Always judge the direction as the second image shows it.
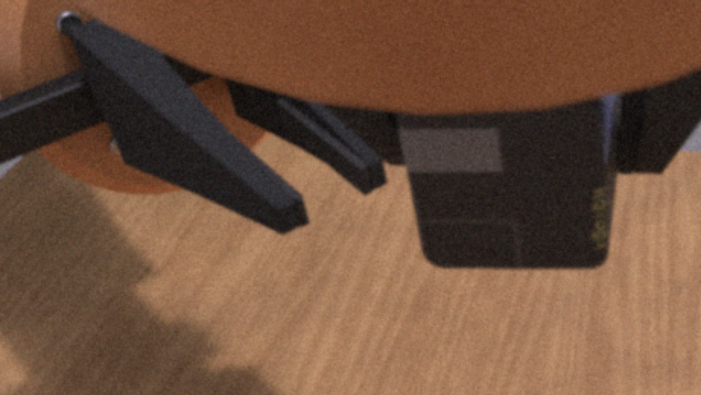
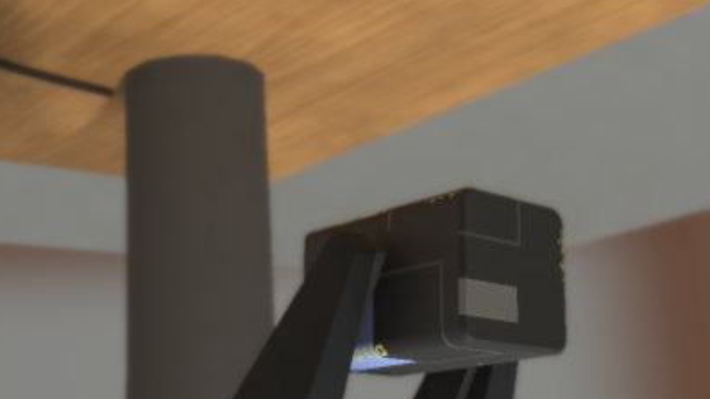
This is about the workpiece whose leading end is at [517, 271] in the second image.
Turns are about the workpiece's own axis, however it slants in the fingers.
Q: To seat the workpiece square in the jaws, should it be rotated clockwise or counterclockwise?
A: counterclockwise
